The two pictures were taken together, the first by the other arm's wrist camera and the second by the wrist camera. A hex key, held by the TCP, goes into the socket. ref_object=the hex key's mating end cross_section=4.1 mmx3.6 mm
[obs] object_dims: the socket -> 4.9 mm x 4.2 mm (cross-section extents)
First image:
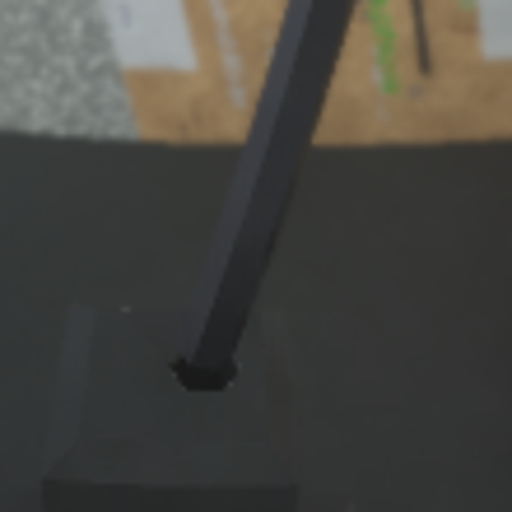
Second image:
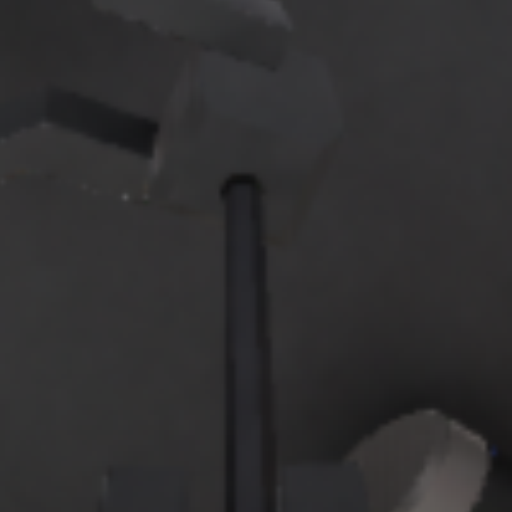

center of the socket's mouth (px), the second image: (241, 192)
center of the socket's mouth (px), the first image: (205, 367)
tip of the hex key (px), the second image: (243, 195)
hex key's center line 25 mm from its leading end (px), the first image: (305, 57)
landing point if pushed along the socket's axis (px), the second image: (243, 190)
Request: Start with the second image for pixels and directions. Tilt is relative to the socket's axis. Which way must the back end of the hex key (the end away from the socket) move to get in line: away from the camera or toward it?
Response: Toward it
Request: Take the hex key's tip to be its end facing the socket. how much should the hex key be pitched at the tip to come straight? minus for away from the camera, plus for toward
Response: -13.8°
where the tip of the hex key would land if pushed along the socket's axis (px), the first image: (202, 366)
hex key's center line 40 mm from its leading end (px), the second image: (250, 453)
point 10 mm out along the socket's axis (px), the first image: (211, 272)
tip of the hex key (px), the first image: (203, 354)
